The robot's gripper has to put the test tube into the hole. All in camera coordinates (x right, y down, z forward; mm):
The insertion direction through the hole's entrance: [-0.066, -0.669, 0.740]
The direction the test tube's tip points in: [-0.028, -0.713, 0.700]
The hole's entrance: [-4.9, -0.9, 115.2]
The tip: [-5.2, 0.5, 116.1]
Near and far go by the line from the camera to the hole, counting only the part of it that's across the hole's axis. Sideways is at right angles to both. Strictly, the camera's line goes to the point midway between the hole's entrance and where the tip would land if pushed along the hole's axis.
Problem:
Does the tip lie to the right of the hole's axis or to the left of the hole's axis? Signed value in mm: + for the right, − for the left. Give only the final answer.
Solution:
0
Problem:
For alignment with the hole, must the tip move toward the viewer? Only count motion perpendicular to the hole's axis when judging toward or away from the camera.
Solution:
Yes
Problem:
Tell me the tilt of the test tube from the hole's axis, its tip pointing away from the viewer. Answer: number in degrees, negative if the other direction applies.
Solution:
-3
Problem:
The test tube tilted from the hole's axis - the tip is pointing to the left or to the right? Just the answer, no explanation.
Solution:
Right
